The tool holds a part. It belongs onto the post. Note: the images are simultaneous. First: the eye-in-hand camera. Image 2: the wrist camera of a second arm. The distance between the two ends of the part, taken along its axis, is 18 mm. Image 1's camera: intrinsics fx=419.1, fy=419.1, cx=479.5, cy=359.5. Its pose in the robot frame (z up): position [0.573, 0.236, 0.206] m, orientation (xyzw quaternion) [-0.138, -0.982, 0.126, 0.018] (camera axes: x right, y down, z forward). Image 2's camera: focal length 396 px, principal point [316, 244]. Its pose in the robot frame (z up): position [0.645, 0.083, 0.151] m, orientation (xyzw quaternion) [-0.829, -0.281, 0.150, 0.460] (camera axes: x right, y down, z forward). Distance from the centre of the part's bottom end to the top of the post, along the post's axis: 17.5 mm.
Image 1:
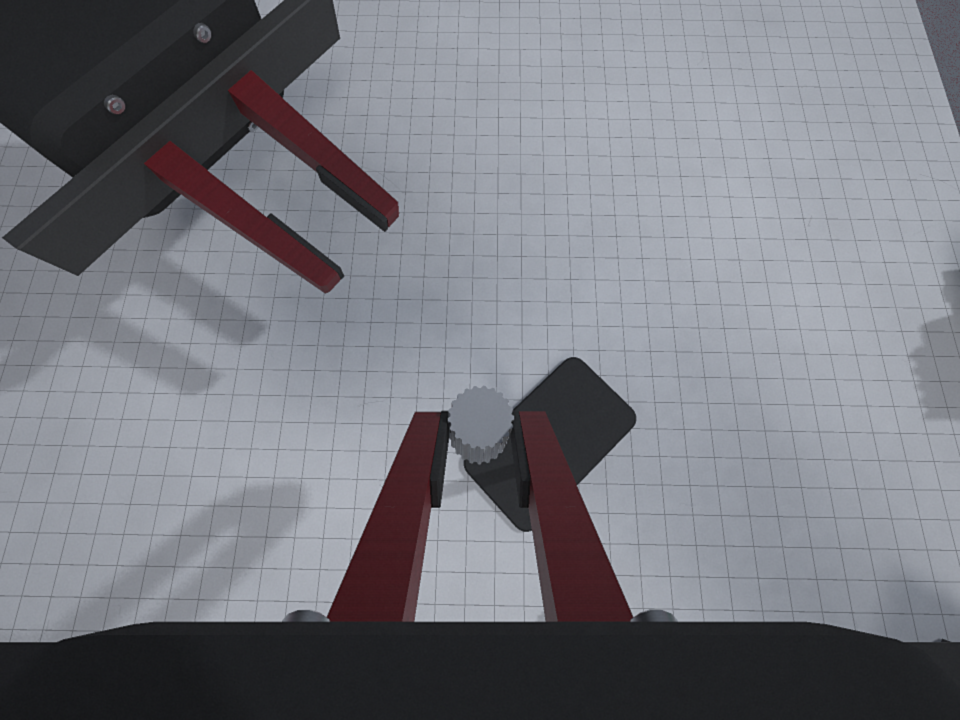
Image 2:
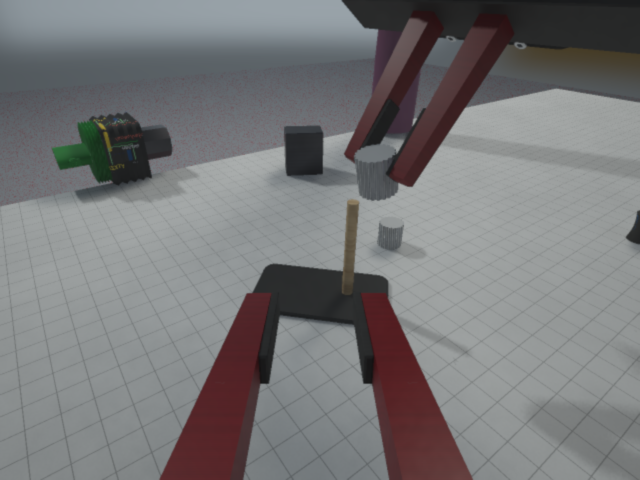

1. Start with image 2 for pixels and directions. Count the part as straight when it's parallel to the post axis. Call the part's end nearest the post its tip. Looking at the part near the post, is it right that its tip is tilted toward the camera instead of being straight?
No
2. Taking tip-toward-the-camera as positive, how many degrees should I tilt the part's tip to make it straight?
6 degrees
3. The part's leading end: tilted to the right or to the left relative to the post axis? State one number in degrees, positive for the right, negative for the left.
10
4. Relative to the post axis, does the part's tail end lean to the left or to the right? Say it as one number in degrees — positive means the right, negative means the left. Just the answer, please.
-10
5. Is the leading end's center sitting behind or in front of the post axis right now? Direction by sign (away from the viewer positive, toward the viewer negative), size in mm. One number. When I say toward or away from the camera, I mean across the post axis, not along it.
-23.0
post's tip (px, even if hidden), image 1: [551, 464]
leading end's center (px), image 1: [478, 435]
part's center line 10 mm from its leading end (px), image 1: [479, 425]
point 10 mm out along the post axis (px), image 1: [557, 463]
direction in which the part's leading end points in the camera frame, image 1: [-0.04, 0.44, 0.90]
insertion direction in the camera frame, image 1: [0.00, 0.25, 0.97]
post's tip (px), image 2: [353, 201]
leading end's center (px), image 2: [378, 190]
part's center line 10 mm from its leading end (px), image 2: [376, 170]
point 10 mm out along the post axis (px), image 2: [354, 183]
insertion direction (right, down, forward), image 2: [-0.01, 0.85, 0.53]
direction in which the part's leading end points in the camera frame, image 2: [0.17, 0.79, 0.59]
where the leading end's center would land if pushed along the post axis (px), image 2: [374, 225]
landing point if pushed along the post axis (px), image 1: [478, 439]
